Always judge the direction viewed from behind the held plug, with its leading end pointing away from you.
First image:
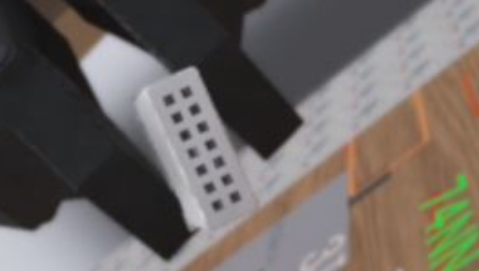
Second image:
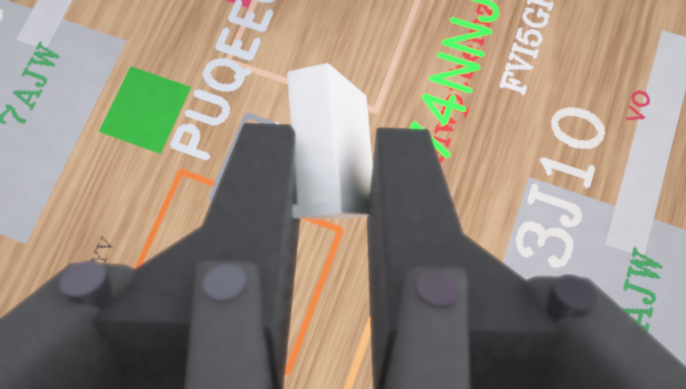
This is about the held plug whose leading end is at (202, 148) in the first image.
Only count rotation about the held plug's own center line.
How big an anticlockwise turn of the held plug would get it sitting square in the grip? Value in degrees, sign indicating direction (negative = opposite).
-21
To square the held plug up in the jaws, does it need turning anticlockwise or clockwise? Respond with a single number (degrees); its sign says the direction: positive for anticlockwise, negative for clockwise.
-21
